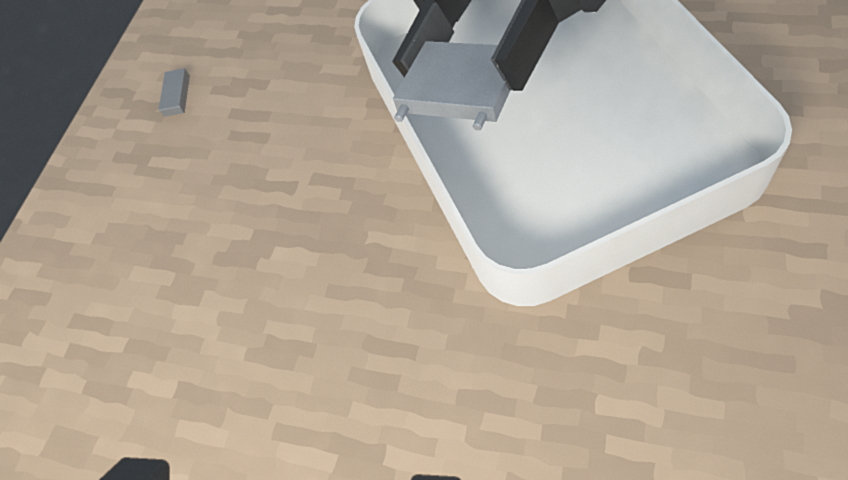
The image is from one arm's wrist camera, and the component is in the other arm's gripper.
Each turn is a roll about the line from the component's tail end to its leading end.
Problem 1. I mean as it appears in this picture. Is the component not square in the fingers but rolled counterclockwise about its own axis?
no
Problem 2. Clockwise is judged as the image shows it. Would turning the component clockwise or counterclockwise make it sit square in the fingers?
counterclockwise
